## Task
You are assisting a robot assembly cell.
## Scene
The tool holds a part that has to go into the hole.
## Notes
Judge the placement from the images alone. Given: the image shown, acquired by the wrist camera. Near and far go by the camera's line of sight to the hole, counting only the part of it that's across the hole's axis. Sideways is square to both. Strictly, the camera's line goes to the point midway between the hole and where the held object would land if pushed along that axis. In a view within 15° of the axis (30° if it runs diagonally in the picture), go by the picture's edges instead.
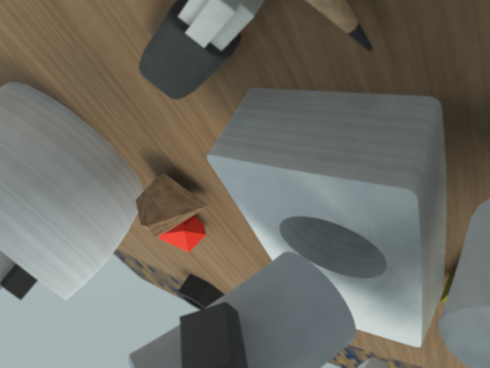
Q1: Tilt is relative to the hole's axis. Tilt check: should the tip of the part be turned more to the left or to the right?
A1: left

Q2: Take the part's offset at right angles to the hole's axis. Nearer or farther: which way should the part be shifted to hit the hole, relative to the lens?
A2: Nearer

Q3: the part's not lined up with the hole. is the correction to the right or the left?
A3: to the left
